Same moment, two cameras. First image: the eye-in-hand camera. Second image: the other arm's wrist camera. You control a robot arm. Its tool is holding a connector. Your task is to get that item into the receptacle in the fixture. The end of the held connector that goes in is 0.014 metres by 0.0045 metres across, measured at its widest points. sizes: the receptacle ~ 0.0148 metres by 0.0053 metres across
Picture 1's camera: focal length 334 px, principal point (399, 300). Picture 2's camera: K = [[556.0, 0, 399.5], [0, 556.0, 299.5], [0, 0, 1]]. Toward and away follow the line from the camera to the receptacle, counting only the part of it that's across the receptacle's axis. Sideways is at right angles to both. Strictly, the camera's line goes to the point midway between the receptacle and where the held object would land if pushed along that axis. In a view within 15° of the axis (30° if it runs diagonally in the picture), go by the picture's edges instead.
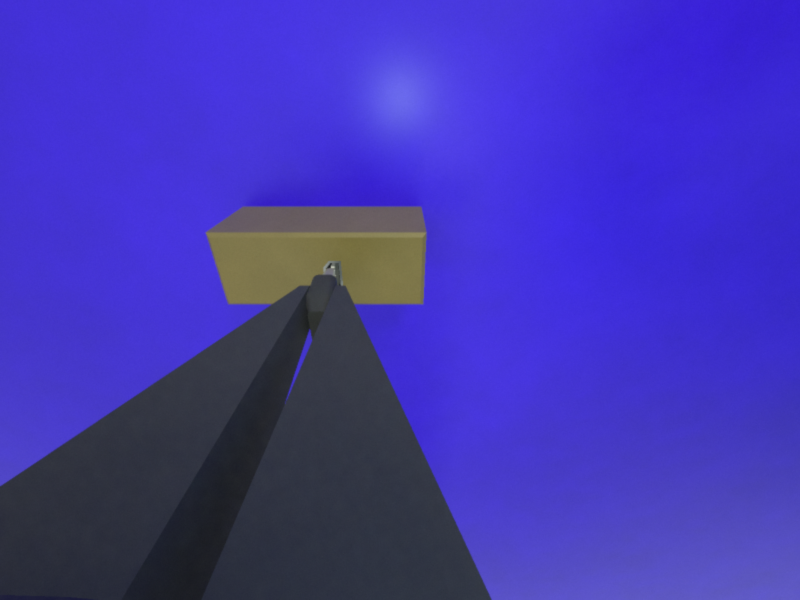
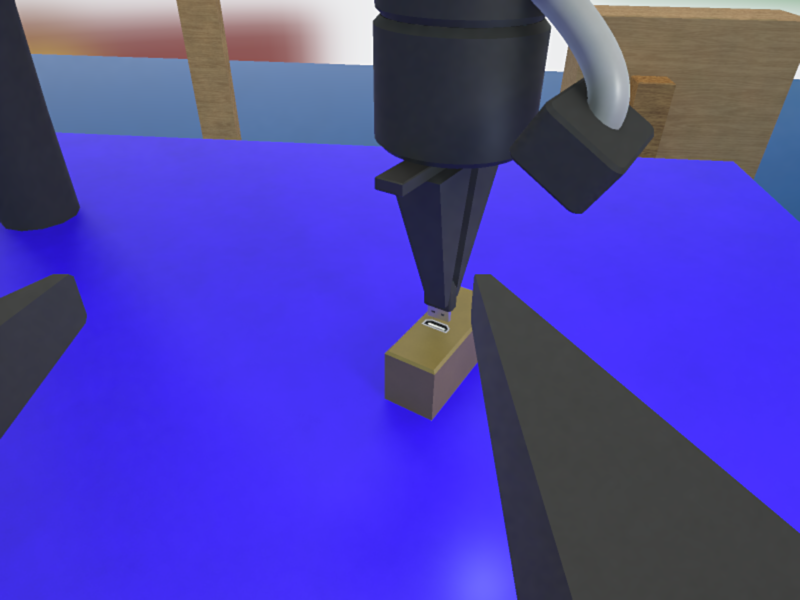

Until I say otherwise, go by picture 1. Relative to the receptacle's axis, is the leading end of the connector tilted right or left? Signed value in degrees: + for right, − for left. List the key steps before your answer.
Leading end at (330, 284)
20 mm back along its center line: (322, 313)
If it were straight, that would be at (319, 312)
The difference has a component of 2.9 px right
At about 3.06 px/mm, that's 2.9 / 3.06 = 0.9 mm
Its back end leans asin(0.9 / 20) = 3° that way, so its leading end points left
Answer: -3
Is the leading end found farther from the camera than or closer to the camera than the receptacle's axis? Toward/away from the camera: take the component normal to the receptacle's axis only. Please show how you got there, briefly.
Picture 1: leading end at (330, 284), receptacle at (333, 279)
Picture 2: leading end at (439, 316), receptacle at (436, 325)
Let g be the gap along the axis, d the offset away from picture 1's camera, and s the offset to the right in picture 1
s ≈ -0.6 mm
In picture 1 it looks 2.0 mm out along the axis: 0.49 g + 0.87 d = 2.0
In picture 2 it looks 5.0 mm out along the axis: 0.79 g + 0.47 d - 0.39 s = 5.0
Solving: g = 7.0 mm, d = -1.7 mm
Answer: closer
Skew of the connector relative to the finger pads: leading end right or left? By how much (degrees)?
left, 3 degrees
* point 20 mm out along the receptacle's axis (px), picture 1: (324, 306)
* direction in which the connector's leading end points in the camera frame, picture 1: [-0.04, -0.53, 0.85]
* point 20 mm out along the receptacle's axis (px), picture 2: (438, 297)
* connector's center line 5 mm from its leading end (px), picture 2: (439, 310)
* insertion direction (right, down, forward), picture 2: [-0.01, 0.82, 0.57]
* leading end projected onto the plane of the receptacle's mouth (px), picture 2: (439, 326)
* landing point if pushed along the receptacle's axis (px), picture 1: (333, 276)
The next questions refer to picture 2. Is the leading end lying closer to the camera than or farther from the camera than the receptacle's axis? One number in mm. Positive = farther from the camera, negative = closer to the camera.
-0.9
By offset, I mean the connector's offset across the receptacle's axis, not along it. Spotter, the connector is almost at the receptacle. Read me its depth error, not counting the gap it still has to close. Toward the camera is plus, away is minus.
+0.9 mm
